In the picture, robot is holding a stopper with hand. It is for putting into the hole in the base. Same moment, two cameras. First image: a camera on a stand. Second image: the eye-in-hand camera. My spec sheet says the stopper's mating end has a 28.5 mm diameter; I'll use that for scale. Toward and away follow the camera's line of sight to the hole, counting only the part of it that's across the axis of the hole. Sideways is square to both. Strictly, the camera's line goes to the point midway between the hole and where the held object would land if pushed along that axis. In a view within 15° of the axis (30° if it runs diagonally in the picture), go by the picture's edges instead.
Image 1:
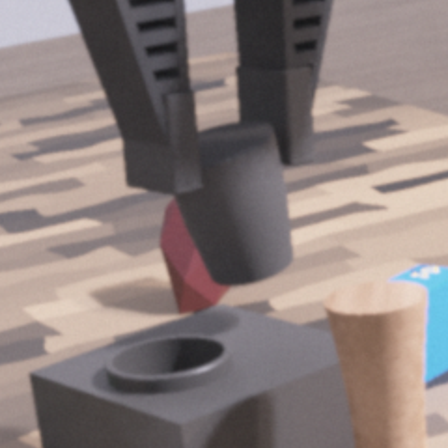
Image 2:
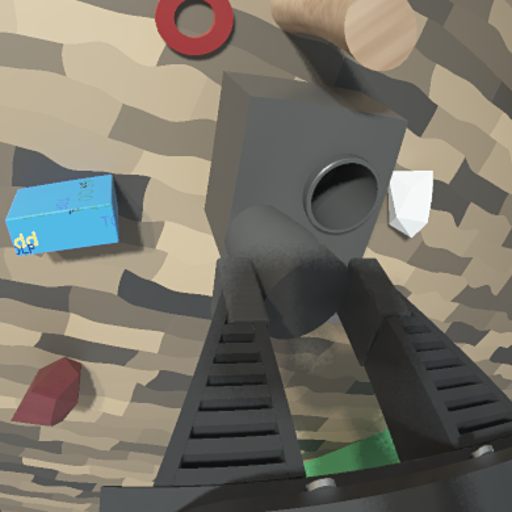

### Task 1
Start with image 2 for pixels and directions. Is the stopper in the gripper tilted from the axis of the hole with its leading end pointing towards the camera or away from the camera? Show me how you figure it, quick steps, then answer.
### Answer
Leading end at (255, 234)
30 mm back along its center line: (298, 289)
If it were straight, that would be at (282, 290)
The difference has a component of 9.2 px away from the camera
At about 2.44 px/mm, that's 9.2 / 2.44 = 3.8 mm
Its rear end leans asin(3.8 / 30) = 7° that way, so its leading end points towards the camera
Answer: towards
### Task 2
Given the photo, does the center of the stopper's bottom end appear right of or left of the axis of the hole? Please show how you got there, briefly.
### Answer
Leading end at (255, 234), hole at (345, 197)
Gap along the axis ≈ 11.6 mm
Pushed straight in, it lands at (247, 216)
Its miss has a component of 91.9 px left
Scale that way ≈ 2.67 px/mm
Offset = 91.9 / 2.67 = 34.4 mm
Answer: left
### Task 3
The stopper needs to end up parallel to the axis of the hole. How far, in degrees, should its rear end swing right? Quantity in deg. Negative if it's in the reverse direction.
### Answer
-7
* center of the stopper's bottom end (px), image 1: (252, 266)
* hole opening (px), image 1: (168, 355)
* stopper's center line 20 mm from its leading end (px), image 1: (232, 198)
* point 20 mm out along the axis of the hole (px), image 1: (157, 280)
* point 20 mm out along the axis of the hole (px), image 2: (369, 225)
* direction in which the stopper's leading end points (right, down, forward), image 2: [-0.24, -0.59, 0.77]
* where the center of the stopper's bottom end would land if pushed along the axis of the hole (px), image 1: (257, 307)
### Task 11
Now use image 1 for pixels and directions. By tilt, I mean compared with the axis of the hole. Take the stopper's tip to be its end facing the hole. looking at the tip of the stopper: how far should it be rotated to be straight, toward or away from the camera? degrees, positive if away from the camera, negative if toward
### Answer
-6°
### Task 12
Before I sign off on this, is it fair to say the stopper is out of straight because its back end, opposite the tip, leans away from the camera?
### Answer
No
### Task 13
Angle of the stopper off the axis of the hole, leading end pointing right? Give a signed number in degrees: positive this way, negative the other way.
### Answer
8
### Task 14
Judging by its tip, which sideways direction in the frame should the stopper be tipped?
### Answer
Left
